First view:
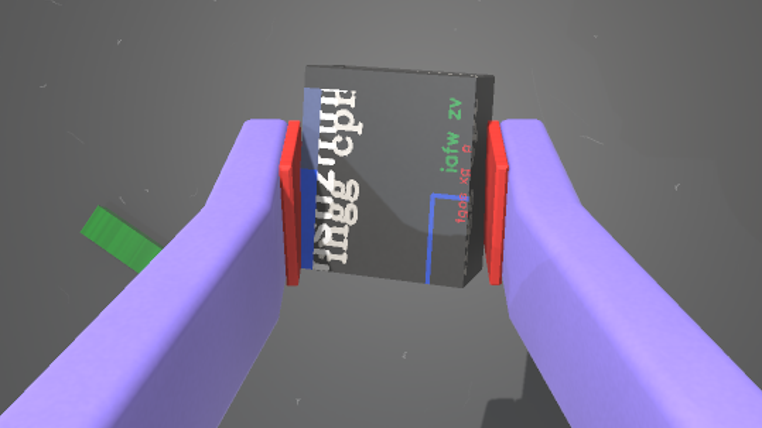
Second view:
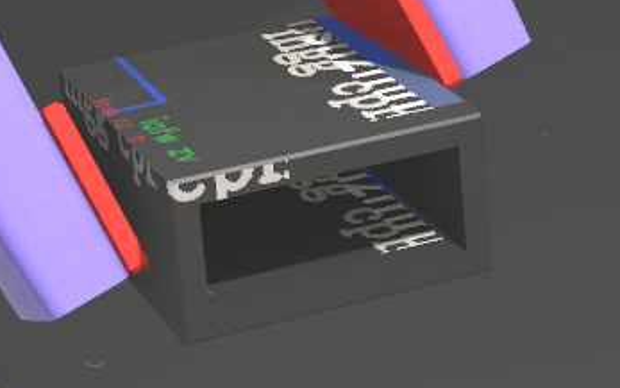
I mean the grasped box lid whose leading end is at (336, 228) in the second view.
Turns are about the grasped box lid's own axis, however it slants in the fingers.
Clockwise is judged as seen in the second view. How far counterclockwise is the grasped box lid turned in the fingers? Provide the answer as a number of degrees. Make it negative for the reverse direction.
-17

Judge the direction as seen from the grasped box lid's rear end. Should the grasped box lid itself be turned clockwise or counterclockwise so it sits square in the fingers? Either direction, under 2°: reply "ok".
Clockwise
